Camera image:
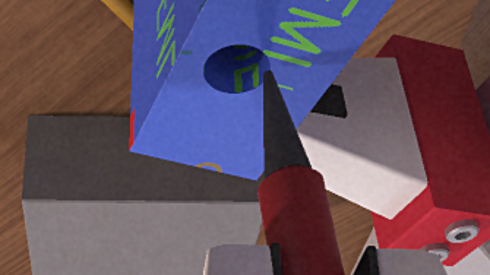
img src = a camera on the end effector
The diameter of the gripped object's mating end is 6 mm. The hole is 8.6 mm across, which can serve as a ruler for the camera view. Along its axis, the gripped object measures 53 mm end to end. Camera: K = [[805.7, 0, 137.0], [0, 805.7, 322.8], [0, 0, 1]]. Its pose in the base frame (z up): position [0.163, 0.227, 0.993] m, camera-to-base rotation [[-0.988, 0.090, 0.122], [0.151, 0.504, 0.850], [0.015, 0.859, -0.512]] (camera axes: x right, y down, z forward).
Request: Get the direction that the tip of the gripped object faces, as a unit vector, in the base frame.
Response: [0.06, -0.12, -0.99]

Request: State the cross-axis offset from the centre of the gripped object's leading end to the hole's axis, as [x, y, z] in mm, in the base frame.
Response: [3.9, 0.3, -0.2]

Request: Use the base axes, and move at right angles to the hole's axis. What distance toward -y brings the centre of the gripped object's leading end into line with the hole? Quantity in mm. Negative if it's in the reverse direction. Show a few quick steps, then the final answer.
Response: Move to the right ≈ -3.9 mm, along [-1.00, -0.01, 0.05]
Move away from the viewer ≈ 0.3 mm, along [-0.02, 1.00, -0.06]
y: -3.9 × -0.01 + 0.3 × 1.0 = 0.3 mm
Answer: -0.3

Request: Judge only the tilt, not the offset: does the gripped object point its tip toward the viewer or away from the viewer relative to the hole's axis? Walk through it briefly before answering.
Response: Tip at [268, 73]
20 mm back along its center line: [294, 207]
If it were straight, that would be at [277, 204]
The difference has a component of 5.4 px away from the viewer
At about 4.98 px/mm, that's 5.4 / 4.98 = 1.1 mm
Its tail end leans asin(1.1 / 20) = 3° that way, so its tip points toward the viewer
Answer: Toward

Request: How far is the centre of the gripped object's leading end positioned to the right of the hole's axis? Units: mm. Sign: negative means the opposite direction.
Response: 3.9

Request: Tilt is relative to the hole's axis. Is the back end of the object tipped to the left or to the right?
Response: right
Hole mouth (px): [236, 69]
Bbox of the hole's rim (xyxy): [203, 44, 270, 93]
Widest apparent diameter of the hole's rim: 67 px
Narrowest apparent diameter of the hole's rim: 48 px
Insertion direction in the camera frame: [0.02, -0.89, 0.45]
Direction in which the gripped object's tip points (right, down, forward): [-0.09, -0.91, 0.42]
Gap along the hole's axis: 1.5 mm
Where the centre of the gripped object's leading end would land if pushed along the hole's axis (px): [267, 65]
